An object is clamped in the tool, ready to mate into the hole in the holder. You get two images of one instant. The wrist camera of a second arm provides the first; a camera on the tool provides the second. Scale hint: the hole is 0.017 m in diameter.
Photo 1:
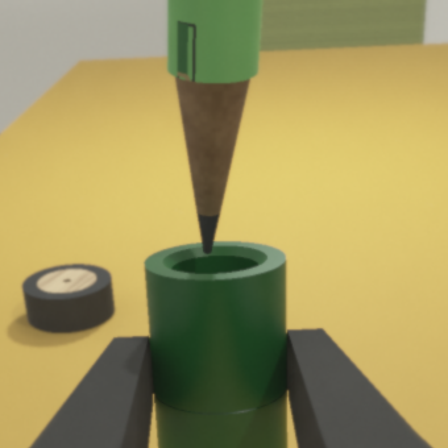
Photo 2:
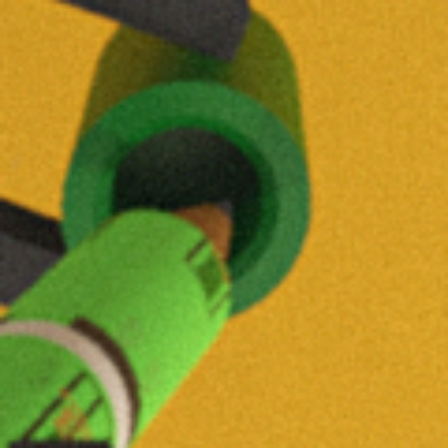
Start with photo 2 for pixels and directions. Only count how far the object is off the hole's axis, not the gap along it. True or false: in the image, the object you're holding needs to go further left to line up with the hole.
True
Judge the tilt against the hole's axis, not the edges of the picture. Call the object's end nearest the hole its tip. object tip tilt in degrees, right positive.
12
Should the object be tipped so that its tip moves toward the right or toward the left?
Its tip should move toward the left.
